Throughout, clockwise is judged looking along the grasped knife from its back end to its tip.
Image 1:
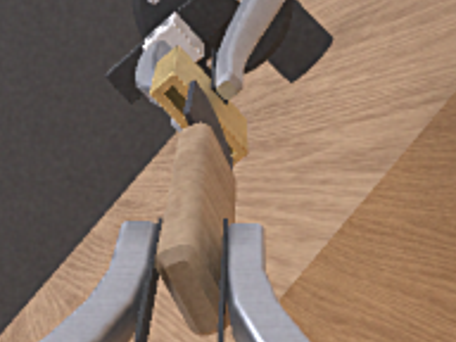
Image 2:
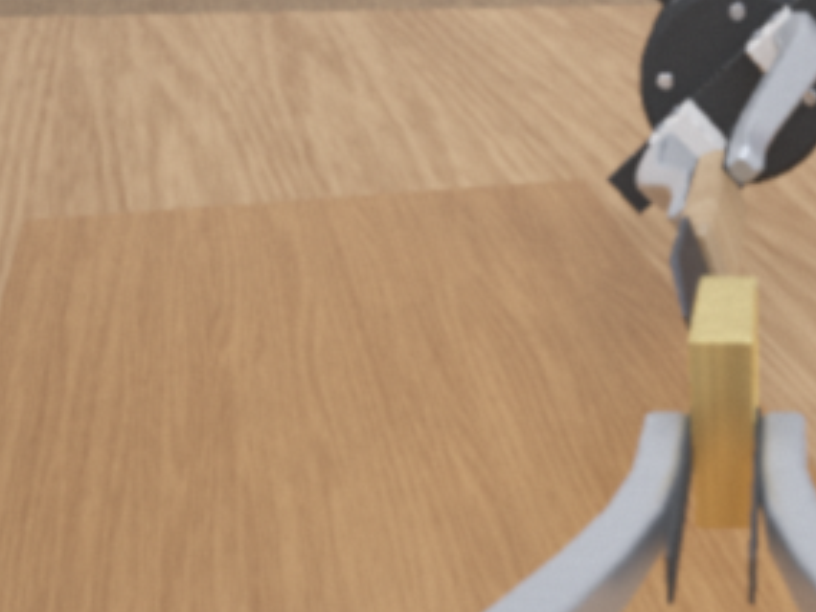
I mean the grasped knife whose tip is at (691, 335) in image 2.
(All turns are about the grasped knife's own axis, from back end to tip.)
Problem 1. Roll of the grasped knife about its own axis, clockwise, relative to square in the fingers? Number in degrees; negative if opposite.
-24

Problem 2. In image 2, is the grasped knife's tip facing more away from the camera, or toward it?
toward

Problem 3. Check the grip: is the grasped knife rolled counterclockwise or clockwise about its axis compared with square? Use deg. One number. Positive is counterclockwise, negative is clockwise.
24
